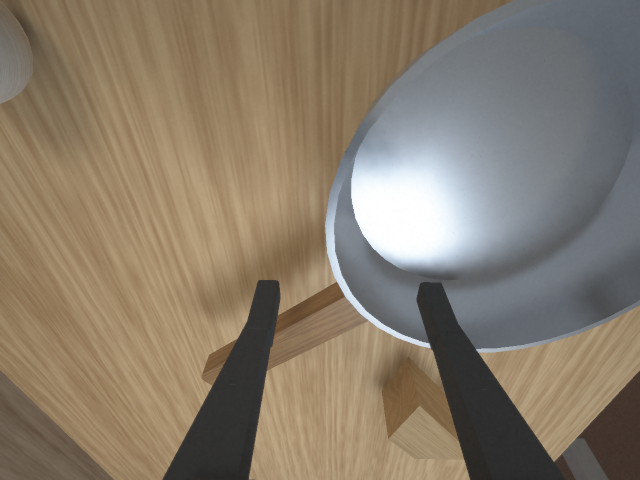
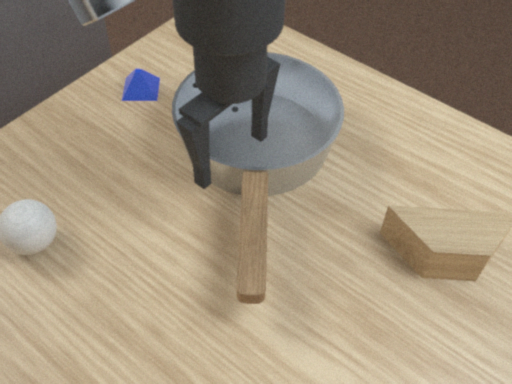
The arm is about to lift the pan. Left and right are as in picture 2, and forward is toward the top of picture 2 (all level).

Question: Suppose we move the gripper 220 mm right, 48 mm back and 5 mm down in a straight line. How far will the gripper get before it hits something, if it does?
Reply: All the way
